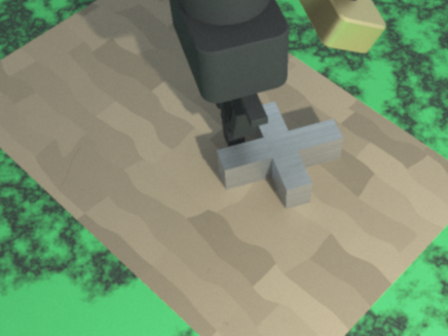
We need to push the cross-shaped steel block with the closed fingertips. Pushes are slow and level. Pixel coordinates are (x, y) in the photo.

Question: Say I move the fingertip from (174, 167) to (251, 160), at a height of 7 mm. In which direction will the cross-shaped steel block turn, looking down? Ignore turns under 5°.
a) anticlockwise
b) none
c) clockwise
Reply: b

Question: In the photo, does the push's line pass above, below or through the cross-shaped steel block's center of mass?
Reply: Through it

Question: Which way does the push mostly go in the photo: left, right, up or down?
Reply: right
